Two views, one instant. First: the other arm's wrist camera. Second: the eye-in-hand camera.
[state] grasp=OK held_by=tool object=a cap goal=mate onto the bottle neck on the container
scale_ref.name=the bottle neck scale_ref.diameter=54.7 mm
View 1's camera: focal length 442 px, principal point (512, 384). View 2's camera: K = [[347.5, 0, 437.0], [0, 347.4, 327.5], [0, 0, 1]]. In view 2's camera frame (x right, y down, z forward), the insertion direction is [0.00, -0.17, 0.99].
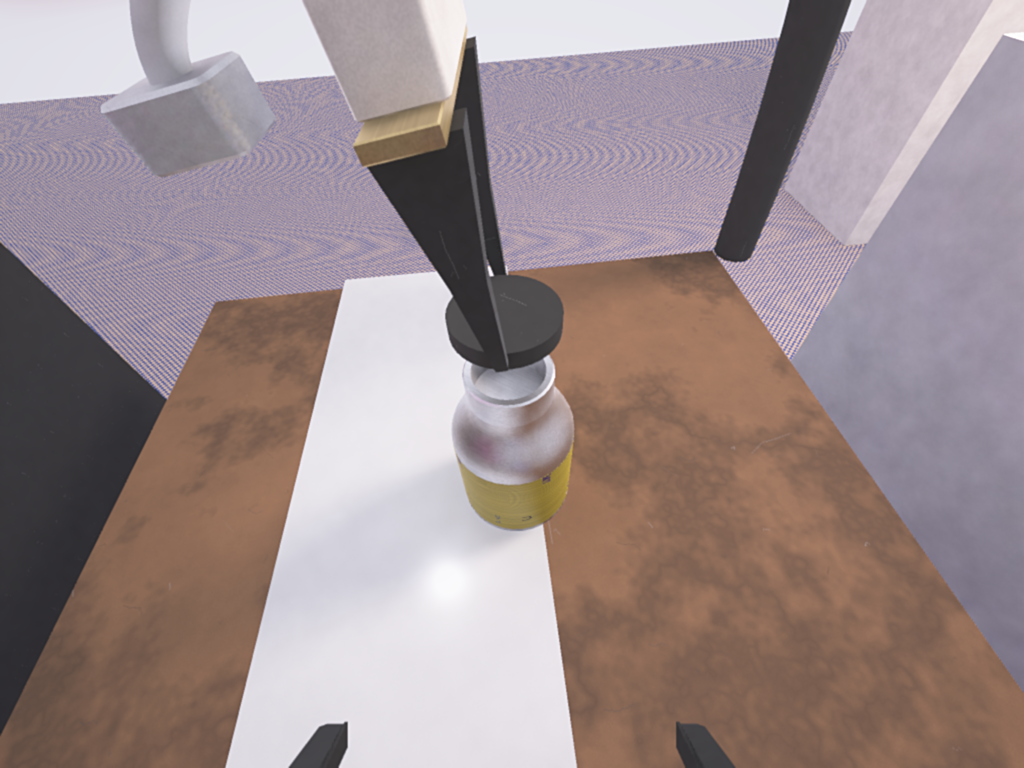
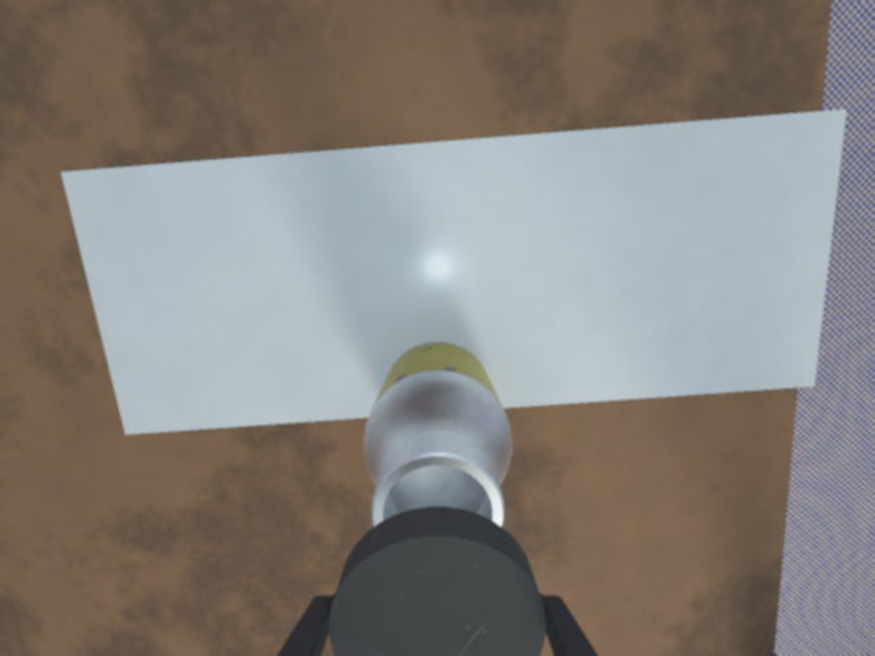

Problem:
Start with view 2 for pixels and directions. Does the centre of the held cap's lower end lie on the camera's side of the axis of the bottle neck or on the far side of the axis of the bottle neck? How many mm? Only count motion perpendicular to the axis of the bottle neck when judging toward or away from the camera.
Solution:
far side, 0.1 mm
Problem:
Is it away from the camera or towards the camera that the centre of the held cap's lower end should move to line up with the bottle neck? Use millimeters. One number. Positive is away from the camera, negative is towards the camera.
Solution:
-0.1
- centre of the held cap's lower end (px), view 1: (505, 327)
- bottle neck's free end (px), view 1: (508, 369)
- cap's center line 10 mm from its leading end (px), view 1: (504, 313)
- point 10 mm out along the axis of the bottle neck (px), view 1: (507, 357)
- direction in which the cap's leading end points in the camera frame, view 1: [0.04, 0.64, 0.77]
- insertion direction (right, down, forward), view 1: [0.04, 0.64, 0.77]
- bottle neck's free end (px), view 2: (437, 515)
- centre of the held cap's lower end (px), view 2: (437, 592)
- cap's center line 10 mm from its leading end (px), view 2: (437, 625)
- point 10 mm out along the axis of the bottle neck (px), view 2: (437, 534)
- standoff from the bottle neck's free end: 33.6 mm
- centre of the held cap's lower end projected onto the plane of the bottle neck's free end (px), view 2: (437, 516)
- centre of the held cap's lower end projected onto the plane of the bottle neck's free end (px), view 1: (508, 369)
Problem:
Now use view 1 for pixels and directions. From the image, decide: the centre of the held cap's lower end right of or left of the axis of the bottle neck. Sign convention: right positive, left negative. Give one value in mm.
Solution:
0.1
